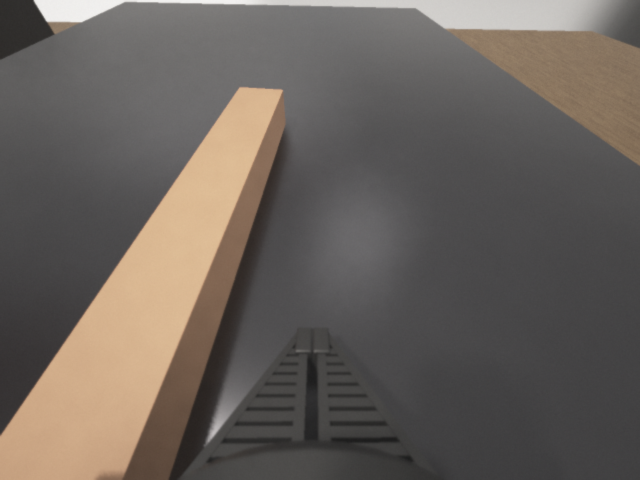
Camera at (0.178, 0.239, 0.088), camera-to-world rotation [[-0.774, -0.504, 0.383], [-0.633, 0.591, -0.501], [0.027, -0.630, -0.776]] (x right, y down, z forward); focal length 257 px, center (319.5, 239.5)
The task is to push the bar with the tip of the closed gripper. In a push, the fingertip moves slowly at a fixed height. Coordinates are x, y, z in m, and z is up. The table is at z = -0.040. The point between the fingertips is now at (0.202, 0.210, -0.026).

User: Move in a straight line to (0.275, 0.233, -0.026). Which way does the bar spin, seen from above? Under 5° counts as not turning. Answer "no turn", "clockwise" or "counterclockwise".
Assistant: clockwise

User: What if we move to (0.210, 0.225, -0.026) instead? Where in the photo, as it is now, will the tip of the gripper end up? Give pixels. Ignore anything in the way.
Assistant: (275, 352)
